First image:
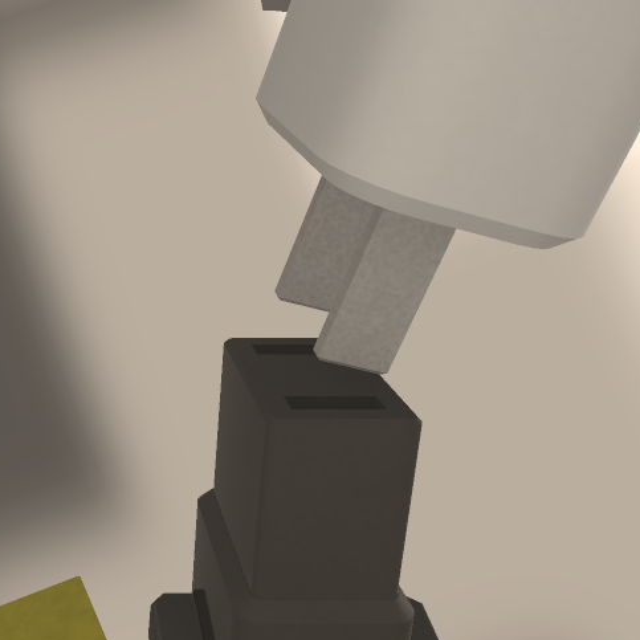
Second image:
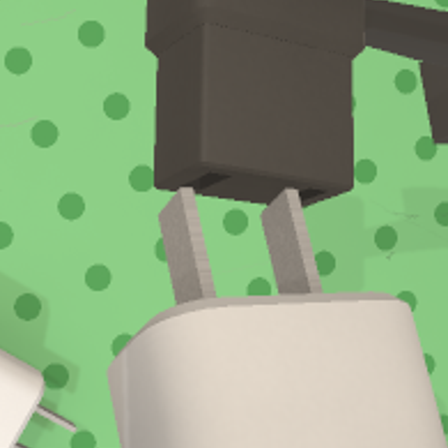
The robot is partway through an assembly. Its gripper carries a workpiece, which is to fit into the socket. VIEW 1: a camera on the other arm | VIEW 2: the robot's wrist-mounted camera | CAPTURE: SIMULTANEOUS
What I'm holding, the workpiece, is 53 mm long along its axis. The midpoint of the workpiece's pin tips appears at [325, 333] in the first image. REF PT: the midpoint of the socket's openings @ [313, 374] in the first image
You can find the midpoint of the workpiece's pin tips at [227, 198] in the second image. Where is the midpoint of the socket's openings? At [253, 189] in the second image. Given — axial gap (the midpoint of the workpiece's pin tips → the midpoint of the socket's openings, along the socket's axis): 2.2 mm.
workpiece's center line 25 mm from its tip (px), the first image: [446, 57]
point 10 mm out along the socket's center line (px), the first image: [325, 261]
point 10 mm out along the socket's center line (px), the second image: [253, 276]
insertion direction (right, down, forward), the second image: [0.00, -1.00, 0.08]
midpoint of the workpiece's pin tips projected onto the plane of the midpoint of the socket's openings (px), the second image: [227, 179]
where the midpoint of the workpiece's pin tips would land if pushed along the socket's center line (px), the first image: [323, 355]
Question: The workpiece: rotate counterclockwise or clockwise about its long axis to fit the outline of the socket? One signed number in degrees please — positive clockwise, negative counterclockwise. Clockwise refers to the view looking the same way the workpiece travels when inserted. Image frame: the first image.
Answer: +3
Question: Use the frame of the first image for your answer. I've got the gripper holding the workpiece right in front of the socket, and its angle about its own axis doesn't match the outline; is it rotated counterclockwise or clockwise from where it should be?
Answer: It's rotated 3° counterclockwise from where it should be.
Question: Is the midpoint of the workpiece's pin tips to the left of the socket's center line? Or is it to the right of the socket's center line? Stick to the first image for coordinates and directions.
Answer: right
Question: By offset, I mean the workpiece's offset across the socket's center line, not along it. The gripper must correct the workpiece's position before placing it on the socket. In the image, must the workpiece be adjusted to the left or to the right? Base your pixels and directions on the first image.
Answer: To the left
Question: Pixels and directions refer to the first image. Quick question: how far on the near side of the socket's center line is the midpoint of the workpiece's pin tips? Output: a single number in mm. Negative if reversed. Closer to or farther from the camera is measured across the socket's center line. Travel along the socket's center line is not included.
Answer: -5
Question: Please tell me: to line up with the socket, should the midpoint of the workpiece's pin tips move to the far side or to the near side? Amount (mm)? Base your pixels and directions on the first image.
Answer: near side, 5 mm
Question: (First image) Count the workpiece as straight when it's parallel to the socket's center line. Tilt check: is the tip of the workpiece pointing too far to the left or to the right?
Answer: left
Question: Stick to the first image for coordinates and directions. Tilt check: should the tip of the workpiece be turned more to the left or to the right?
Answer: right
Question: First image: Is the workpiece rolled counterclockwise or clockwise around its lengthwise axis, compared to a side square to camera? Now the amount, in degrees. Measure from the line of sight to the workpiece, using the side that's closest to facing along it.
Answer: counterclockwise, 26 degrees
